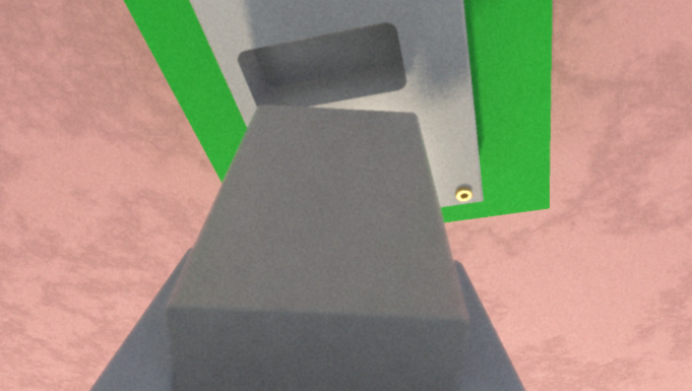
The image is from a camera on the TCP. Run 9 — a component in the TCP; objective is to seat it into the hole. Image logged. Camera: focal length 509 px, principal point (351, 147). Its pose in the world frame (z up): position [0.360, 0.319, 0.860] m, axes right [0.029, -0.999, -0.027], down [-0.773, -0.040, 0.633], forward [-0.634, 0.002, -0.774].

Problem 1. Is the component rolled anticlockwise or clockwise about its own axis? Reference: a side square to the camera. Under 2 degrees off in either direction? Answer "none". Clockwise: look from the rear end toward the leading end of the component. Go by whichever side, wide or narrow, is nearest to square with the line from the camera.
Anticlockwise
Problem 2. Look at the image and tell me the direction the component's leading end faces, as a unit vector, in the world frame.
[-0.21, 0.01, -0.98]
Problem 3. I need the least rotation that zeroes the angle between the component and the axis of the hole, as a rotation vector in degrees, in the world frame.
[0, -12, 0]
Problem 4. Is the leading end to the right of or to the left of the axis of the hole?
Right
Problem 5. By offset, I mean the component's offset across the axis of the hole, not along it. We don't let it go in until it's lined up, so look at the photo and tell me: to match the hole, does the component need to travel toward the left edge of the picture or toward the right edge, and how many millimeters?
Toward the left edge, 4.8 mm
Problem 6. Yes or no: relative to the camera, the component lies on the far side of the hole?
Yes
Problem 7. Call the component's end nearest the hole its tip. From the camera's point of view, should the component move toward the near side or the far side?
Toward the near side.
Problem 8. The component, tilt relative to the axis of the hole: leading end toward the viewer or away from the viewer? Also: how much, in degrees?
12 degrees away
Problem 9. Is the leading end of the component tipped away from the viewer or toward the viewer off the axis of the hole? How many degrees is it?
12 degrees away
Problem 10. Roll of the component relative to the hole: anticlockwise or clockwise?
Clockwise
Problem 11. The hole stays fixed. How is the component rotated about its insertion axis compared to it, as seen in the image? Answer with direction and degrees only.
clockwise 16 degrees
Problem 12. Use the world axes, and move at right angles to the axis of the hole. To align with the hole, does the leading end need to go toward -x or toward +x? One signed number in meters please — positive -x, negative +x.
-0.0090
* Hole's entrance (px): (322, 71)
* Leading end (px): (335, 140)
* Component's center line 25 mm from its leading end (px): (330, 200)
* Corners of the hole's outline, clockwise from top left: (233, 52), (395, 20), (408, 88), (260, 115)
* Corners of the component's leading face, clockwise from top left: (255, 104), (418, 112), (411, 174), (258, 167)
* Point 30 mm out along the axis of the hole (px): (312, 148)
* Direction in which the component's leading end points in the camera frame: [0.01, -0.46, 0.89]
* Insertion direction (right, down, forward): [0.03, -0.63, 0.77]
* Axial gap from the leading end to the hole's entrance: 0.0158 m
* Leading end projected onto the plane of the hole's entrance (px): (339, 102)
